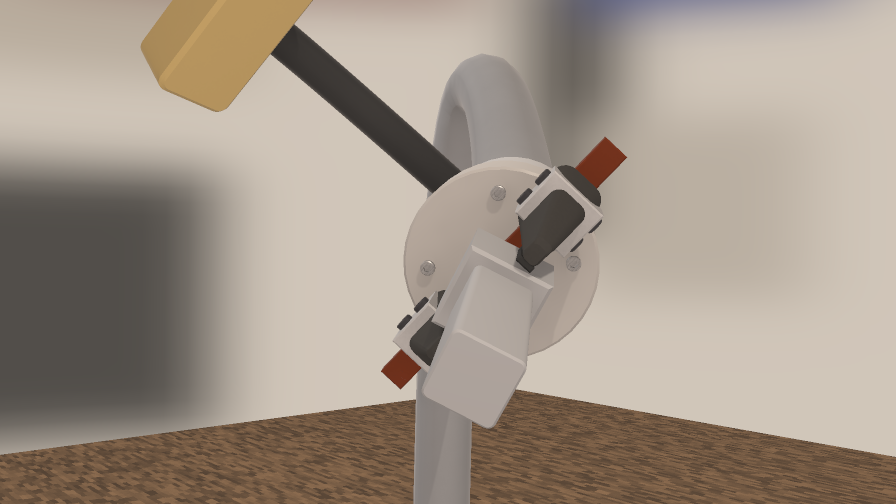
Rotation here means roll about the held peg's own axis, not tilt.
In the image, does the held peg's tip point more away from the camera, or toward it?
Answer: Toward
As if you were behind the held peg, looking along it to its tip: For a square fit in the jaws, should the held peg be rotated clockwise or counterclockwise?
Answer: Counterclockwise
